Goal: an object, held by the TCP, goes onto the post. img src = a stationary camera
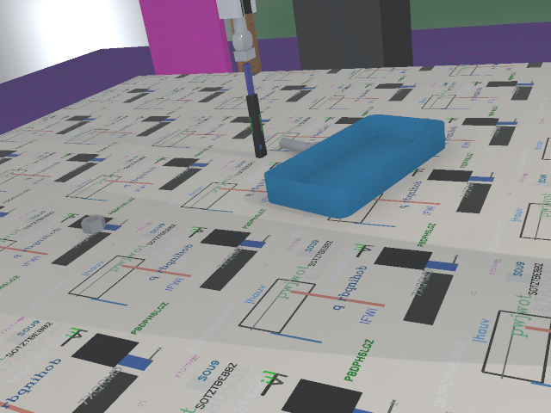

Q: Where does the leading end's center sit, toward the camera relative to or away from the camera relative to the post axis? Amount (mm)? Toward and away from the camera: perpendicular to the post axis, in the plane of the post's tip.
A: Can't tell exactly from this view: probably between 18.0 mm toward and 4.0 mm away. A closer look or another angle would help.
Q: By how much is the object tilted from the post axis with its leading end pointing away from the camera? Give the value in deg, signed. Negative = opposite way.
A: 0
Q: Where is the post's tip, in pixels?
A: [246, 63]
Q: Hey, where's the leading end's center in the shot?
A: [245, 59]
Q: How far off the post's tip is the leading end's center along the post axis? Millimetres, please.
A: 4.5 mm
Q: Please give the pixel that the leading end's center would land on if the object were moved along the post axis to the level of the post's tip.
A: [246, 63]
